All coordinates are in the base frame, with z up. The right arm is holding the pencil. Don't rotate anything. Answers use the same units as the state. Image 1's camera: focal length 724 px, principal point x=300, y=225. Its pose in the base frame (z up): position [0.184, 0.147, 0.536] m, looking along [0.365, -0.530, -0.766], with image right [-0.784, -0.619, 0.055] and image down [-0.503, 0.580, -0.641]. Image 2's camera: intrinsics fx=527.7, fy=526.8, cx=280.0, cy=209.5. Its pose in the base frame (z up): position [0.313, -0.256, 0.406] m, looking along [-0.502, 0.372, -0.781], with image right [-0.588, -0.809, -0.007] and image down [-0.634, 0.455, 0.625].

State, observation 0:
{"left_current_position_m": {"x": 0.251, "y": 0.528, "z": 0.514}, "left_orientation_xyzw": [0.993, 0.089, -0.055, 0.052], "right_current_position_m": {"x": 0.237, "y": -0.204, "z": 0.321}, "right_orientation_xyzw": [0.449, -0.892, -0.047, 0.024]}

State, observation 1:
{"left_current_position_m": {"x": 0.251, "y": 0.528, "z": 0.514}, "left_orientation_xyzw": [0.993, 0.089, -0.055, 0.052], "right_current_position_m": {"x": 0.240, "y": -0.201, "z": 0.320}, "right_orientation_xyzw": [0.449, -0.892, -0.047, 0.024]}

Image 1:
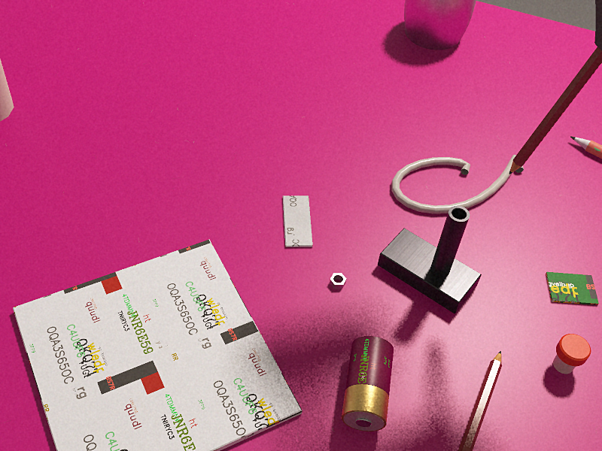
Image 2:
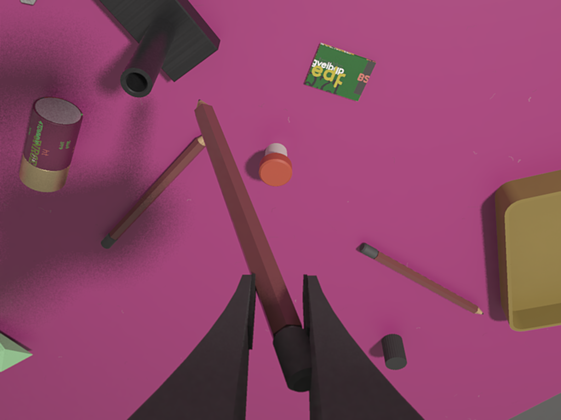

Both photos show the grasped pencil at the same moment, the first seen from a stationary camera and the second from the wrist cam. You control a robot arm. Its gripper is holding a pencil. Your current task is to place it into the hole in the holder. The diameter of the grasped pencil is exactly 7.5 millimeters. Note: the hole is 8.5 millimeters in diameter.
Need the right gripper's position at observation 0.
{"x": 0.237, "y": -0.204, "z": 0.321}

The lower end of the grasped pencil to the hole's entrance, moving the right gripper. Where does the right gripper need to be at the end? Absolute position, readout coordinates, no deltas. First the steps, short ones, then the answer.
Now at {"x": 0.240, "y": -0.201, "z": 0.320}
Move by {"x": 0.013, "y": 0.026, "z": -0.024}
x: 0.240 + 0.013 = 0.253
y: -0.201 + 0.026 = -0.175
z: 0.320 - 0.024 = 0.296
Answer: {"x": 0.253, "y": -0.175, "z": 0.296}

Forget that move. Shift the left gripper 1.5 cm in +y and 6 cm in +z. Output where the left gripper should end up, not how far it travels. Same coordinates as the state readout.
{"x": 0.251, "y": 0.543, "z": 0.574}

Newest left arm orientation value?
[0.993, 0.089, -0.055, 0.052]
